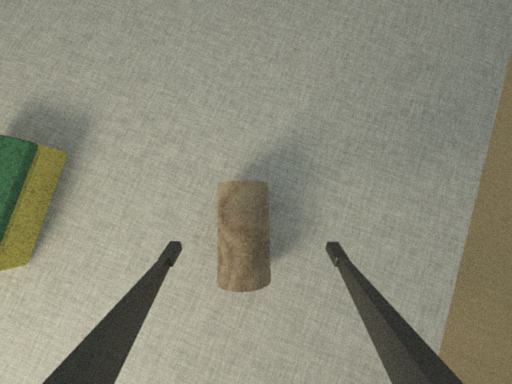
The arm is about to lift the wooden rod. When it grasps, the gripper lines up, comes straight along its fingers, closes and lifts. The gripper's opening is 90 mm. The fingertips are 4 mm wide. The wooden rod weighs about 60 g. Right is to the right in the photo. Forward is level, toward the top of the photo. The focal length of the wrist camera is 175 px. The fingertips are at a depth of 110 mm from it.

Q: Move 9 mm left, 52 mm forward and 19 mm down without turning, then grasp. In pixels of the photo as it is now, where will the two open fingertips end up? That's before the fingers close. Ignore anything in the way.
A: (182, 170) and (300, 170)

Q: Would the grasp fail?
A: Yes.

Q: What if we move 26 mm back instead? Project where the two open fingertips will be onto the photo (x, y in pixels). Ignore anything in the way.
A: (179, 290) and (327, 289)
